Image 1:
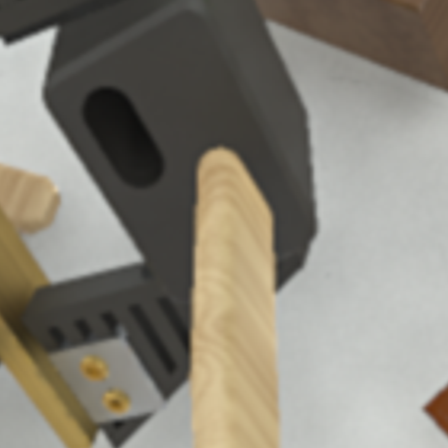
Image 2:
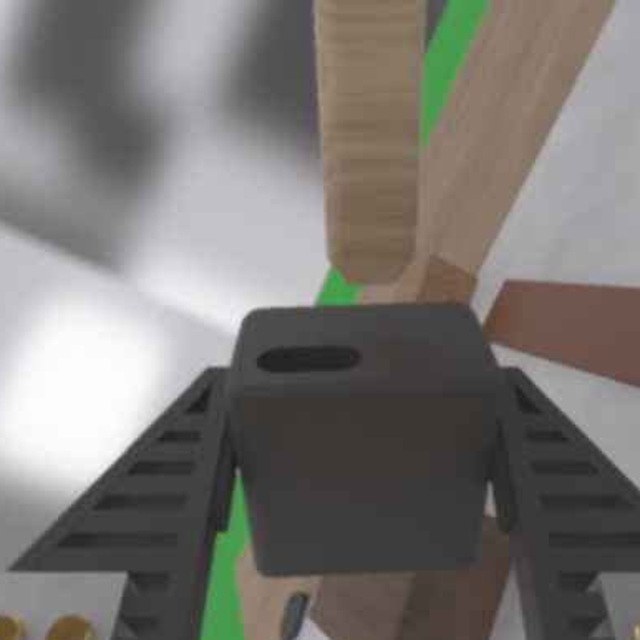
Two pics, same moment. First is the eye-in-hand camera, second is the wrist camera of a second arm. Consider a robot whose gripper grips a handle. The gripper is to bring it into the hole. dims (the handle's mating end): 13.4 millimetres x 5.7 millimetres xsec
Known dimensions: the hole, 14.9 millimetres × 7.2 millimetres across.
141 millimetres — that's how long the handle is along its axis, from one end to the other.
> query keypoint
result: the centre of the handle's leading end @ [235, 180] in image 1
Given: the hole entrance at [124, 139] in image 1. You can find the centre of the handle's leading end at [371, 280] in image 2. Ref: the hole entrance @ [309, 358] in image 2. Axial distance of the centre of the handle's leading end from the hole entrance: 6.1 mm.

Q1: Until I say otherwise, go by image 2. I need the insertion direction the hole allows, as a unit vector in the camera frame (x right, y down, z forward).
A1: [0.01, 0.83, 0.56]

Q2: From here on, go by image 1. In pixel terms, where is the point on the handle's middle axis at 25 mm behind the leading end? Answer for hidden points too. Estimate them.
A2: [236, 280]

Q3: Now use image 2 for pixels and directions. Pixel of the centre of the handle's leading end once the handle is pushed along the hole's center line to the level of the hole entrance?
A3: [372, 317]

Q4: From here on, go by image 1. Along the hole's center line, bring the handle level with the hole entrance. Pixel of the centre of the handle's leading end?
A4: [235, 159]

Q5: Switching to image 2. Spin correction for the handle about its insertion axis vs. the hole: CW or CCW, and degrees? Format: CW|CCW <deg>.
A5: CW 3

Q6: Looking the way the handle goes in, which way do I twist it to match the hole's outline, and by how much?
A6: Clockwise, 3°

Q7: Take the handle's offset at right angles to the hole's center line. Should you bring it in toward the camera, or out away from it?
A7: In toward the camera

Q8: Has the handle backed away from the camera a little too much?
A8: Yes

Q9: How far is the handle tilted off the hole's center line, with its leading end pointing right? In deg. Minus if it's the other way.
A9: 0

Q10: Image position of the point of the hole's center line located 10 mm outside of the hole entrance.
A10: [304, 292]

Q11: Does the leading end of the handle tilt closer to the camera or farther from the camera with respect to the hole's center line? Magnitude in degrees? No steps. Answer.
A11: 0 degrees
